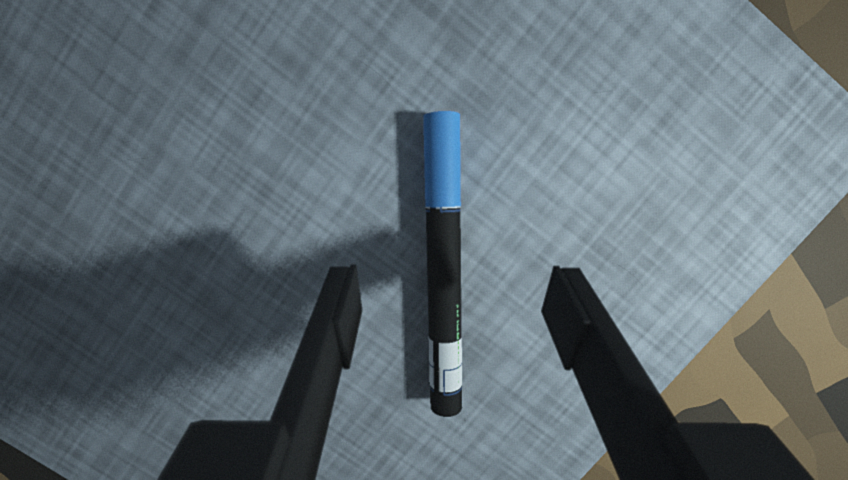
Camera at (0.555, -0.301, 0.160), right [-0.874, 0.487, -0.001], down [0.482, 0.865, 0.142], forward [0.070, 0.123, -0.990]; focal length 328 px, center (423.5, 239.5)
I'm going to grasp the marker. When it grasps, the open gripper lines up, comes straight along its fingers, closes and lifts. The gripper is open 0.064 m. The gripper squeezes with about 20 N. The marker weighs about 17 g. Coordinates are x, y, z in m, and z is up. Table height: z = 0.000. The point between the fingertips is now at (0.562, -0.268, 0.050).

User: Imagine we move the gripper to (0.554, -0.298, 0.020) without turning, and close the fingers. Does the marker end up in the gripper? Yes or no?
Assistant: No

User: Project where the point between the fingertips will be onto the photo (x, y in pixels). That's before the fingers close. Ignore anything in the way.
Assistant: (430, 198)

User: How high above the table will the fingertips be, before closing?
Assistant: 0.020 m

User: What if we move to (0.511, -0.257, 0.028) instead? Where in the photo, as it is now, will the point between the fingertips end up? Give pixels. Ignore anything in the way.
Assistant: (574, 236)
